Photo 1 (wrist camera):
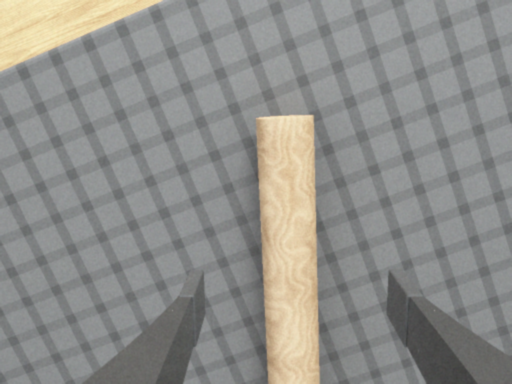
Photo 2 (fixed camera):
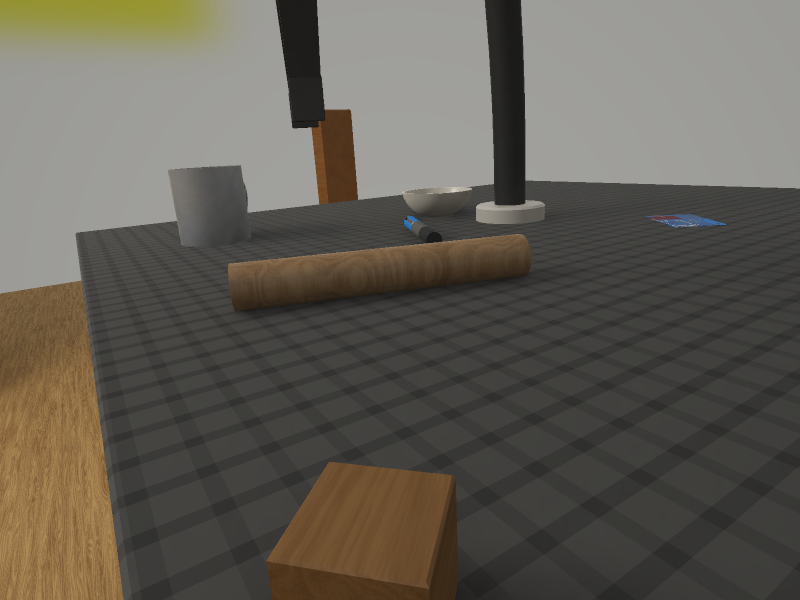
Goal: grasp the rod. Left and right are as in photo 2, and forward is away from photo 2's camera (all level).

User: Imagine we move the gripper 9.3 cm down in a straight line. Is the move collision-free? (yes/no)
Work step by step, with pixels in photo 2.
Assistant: Path of the gripper's tip: (307, 124) to (322, 266)
Height above the table: 11.7 cm to 2.4 cm
Nothing is in the way.
Answer: yes
